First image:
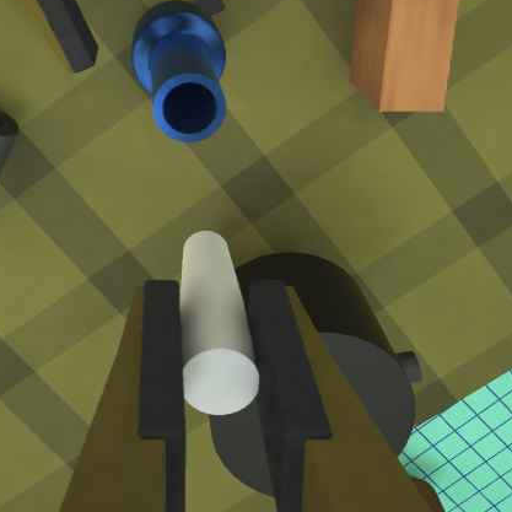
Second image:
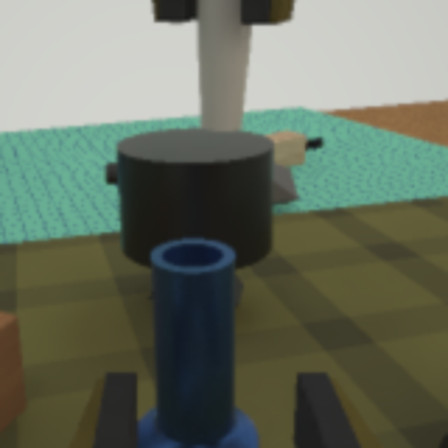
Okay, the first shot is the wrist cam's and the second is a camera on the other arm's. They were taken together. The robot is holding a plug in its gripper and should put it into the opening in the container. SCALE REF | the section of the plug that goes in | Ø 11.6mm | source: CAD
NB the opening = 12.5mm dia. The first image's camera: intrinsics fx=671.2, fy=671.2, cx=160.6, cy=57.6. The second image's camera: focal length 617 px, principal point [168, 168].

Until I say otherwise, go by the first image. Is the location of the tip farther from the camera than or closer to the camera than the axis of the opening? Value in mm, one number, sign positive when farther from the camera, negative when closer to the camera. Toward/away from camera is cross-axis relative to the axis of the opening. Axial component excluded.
+23
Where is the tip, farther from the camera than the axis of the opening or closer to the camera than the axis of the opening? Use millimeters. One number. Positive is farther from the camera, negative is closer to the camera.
+23
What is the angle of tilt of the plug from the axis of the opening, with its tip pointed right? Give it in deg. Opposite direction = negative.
+2
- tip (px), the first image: [205, 250]
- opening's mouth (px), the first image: [189, 108]
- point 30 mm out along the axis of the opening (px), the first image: [201, 164]
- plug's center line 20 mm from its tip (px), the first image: [212, 312]
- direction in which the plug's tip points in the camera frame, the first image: [0.01, -0.27, 0.96]
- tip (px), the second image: [221, 127]
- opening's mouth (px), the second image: [192, 254]
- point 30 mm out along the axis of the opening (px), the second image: [190, 105]
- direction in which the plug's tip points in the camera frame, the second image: [-0.01, 0.96, 0.27]
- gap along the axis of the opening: 21 mm
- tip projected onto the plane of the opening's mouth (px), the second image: [221, 216]
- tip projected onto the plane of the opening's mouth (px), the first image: [196, 201]
